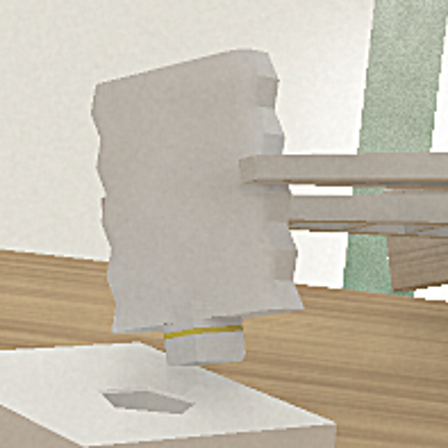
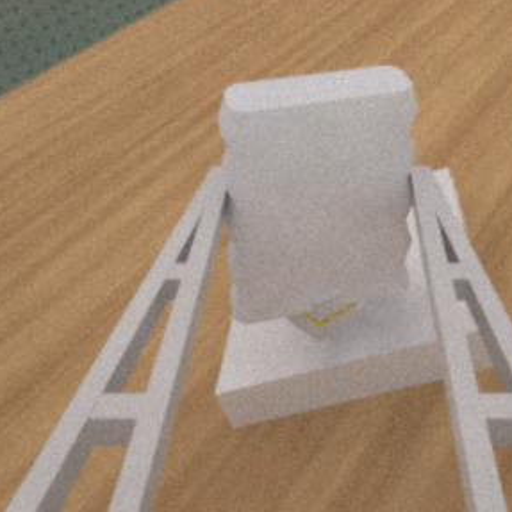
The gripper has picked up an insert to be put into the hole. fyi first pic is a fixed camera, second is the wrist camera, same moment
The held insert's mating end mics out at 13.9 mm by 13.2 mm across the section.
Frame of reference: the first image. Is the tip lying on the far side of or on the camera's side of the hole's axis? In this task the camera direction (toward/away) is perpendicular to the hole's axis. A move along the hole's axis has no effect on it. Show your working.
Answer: The first image: tip at (210, 362), hole at (148, 399)
The second image: tip at (321, 312), hole at (318, 277)
Let g be the gap along the axis, d the offset away from the first image's camera, and s the offset to the right in the first image
s ≈ 9.6 mm
In the first image it looks 7.4 mm out along the axis: 0.97 g + 0.25 d = 7.4
In the second image it looks -6.0 mm out along the axis: 0.78 g - 0.54 d - 0.32 s = -6.0
Solving: g = 4.5 mm, d = 12.0 mm
Final answer: Far side
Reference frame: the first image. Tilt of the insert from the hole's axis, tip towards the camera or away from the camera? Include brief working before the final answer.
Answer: If it were straight, the insert would be seen about 77° from end-on
It's seen about 93° from end-on
Its top leans 93 - 77 = 16° away from the camera, so its tip points towards the camera
Final answer: Towards
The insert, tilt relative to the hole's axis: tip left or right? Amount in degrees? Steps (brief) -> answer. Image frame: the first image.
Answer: Tip at (210, 362)
50 mm back along its center line: (180, 75)
If it were straight, that would be at (240, 70)
The difference has a component of 59.5 px left
At about 5.91 px/mm, that's 59.5 / 5.91 = 10.1 mm
Its top leans asin(10.1 / 50) = 12° that way, so its tip points right
Final answer: Right, 12°
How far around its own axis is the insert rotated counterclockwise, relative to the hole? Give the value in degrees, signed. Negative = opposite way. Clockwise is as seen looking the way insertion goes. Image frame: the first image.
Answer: 17
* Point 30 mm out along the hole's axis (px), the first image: (166, 220)
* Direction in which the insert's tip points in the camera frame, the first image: [0.08, 0.98, -0.16]
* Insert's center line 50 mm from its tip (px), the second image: (319, 91)
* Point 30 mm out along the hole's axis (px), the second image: (269, 170)
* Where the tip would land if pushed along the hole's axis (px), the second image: (329, 329)
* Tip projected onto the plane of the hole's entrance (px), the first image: (207, 388)
